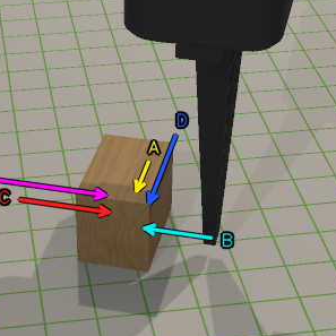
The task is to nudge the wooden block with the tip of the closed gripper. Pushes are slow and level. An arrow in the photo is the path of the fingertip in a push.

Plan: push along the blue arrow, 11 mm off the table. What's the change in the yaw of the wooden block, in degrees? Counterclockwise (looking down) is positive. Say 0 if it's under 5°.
-12
